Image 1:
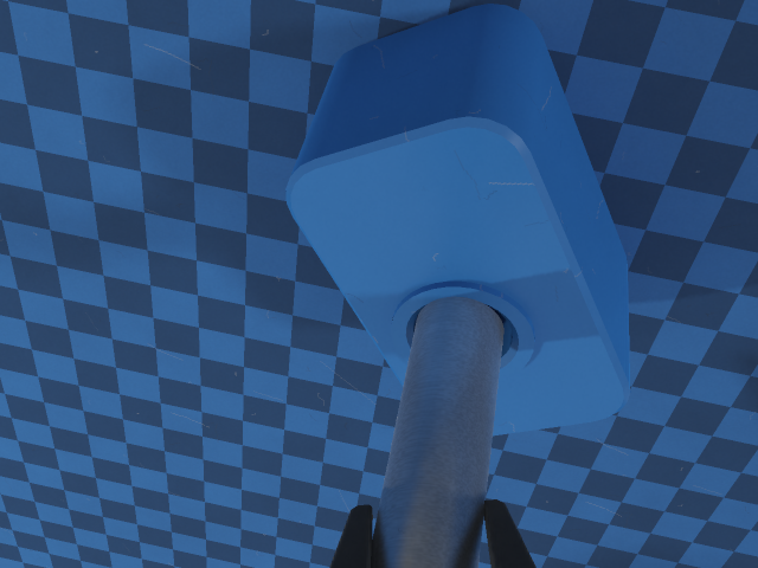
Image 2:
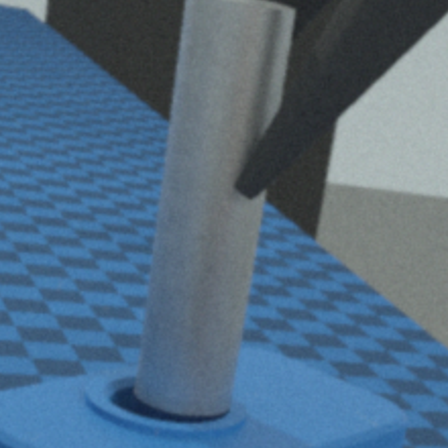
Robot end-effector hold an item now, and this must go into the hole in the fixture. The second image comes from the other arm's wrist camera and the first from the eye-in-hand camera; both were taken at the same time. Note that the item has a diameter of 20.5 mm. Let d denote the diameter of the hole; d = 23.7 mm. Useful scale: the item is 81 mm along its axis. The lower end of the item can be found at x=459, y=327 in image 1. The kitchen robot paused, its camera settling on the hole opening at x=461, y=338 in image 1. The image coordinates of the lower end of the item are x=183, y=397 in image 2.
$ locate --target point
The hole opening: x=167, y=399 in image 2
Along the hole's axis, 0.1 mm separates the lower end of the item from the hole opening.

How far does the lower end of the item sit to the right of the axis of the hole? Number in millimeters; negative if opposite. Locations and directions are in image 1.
-0.8
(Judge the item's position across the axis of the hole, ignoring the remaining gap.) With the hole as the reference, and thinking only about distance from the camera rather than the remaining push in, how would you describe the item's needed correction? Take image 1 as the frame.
Further from the camera
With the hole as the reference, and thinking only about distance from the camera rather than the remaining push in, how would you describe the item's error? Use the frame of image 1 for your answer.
Closer to the camera than the target
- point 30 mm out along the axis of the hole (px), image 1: x=446, y=441
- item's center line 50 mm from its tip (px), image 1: x=431, y=512
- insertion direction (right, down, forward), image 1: [0.17, -0.69, 0.70]
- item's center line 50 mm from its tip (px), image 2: x=217, y=164
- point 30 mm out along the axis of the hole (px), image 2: x=187, y=262
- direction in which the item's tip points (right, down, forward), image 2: [-0.21, 0.90, 0.39]
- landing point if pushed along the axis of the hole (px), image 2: x=182, y=398
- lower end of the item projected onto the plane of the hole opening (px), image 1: x=459, y=327
